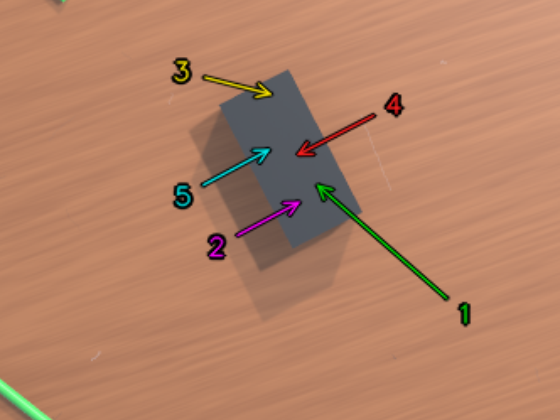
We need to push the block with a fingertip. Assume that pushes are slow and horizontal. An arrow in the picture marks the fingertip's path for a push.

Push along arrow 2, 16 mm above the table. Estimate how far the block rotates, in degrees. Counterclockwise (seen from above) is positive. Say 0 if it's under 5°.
22

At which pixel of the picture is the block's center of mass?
(290, 158)

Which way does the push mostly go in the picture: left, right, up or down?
right

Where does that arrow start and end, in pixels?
From (237, 235) to (298, 202)
